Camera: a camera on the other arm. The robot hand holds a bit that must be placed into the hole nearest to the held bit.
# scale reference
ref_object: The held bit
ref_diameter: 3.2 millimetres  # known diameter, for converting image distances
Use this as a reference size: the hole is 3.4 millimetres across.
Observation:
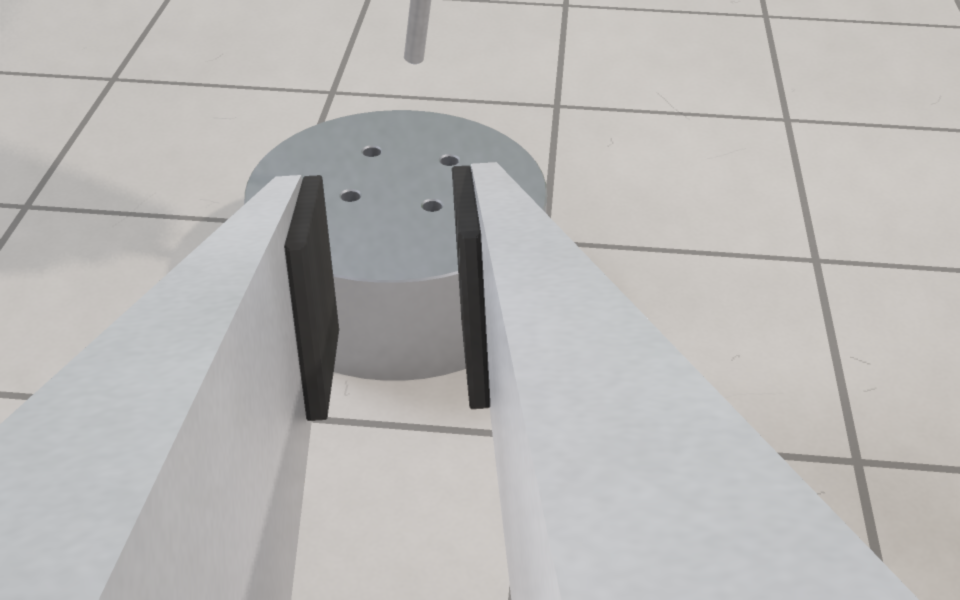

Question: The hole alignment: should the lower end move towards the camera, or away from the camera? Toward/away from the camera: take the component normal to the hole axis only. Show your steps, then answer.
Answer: Lower end at [413, 59], hole at [432, 205]
Gap along the axis ≈ 28.4 mm
Pushed straight in, it lands at [417, 208]
Its miss has a component of 3.2 px towards the camera
Scale that way ≈ 3.36 px/mm
Offset = 3.2 / 3.36 = 1.0 mm
=> Away

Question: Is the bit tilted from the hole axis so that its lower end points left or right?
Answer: Left

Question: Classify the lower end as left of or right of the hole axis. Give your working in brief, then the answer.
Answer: Lower end at [413, 59], hole at [432, 205]
Gap along the axis ≈ 28.4 mm
Pushed straight in, it lands at [417, 208]
Its miss has a component of 14.9 px left
Scale that way ≈ 5.82 px/mm
Offset = 14.9 / 5.82 = 2.6 mm
=> Left
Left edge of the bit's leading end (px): [403, 58]
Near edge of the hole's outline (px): [432, 210]
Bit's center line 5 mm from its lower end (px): [416, 32]
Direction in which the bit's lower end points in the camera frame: [-0.14, 0.71, 0.69]
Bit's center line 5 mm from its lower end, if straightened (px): [412, 30]
